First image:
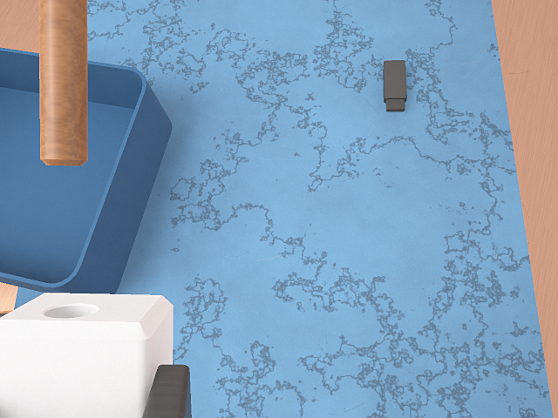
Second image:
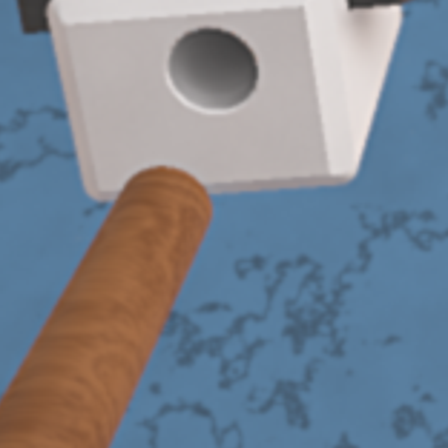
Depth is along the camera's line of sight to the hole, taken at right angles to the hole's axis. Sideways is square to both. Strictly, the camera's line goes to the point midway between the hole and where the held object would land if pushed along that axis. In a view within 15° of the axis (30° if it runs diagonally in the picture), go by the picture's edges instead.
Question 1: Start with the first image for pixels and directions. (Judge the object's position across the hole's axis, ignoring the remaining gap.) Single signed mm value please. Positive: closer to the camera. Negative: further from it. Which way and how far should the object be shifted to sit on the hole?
1.9
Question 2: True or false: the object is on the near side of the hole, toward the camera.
False
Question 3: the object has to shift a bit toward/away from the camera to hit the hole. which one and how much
toward, 1.9 mm
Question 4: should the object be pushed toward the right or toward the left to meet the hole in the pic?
toward the right
